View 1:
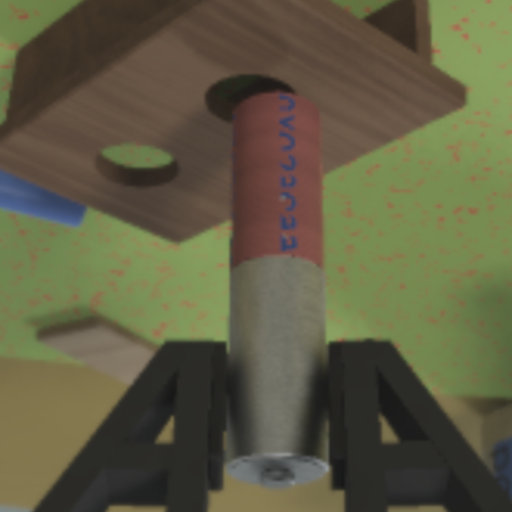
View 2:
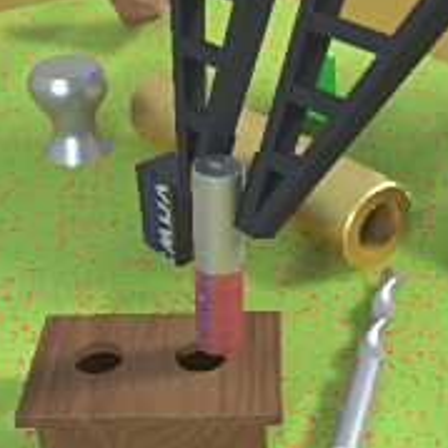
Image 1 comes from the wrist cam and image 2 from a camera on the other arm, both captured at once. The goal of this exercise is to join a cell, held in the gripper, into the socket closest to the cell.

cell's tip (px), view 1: (276, 115)
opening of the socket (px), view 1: (251, 101)
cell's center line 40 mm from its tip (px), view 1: (277, 436)
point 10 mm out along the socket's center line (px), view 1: (249, 171)
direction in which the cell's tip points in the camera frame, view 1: [0.04, -0.83, 0.56]
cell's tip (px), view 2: (219, 342)
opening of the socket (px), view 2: (201, 355)
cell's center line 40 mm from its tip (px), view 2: (218, 183)
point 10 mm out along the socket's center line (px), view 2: (198, 320)
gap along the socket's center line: 4.0 mm
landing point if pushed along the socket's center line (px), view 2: (220, 355)
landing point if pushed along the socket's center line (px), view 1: (277, 87)
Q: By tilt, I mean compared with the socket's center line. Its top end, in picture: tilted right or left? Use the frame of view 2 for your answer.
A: right
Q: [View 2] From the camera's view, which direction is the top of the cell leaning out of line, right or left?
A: Right
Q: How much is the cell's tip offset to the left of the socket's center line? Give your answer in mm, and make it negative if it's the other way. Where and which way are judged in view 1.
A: -3.0
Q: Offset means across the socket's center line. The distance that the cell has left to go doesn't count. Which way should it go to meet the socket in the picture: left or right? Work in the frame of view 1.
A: Left
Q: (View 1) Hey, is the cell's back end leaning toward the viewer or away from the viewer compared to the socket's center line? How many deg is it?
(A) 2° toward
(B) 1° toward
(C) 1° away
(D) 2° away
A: A
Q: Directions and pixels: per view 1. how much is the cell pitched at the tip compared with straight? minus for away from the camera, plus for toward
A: -2°
